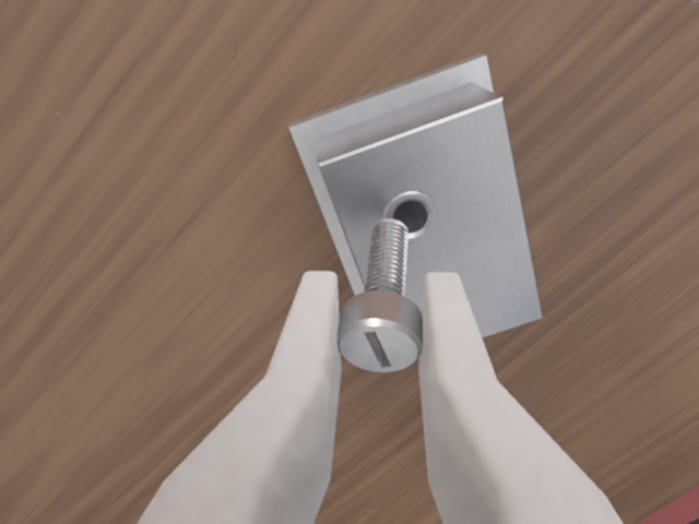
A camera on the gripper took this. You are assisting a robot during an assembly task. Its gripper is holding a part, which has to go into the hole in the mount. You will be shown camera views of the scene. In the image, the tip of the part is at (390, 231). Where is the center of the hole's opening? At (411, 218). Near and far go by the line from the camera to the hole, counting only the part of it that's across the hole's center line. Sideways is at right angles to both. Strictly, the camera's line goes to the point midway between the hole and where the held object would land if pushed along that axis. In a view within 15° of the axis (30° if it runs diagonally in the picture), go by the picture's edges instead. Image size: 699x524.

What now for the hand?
Swing the part's rear end 19° to the right and 11° nearer to the camera, pivoting on its tip. Move the part 5 mm to the right and 3 mm further from the camera. Then guide it straight in.
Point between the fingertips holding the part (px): (380, 326)
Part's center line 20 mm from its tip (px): (383, 301)
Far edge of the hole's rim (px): (417, 233)
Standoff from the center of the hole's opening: 8 mm
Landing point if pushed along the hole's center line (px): (384, 218)
